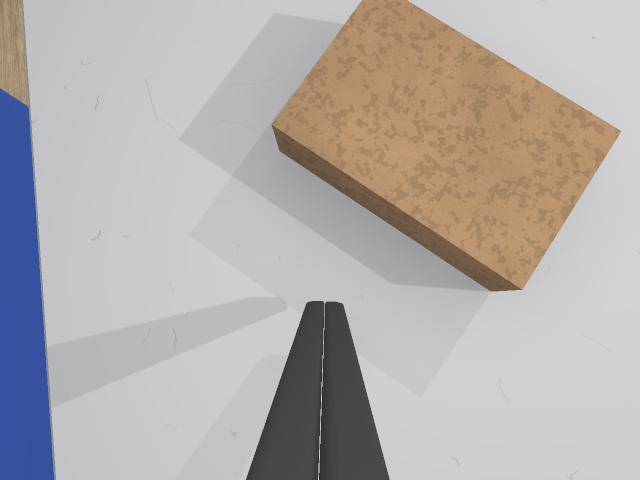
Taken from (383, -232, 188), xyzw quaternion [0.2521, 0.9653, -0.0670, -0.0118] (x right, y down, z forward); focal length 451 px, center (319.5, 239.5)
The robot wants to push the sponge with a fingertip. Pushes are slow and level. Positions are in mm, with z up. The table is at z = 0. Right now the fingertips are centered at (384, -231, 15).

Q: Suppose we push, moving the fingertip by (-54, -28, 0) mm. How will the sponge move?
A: It slides along with almost no turn.
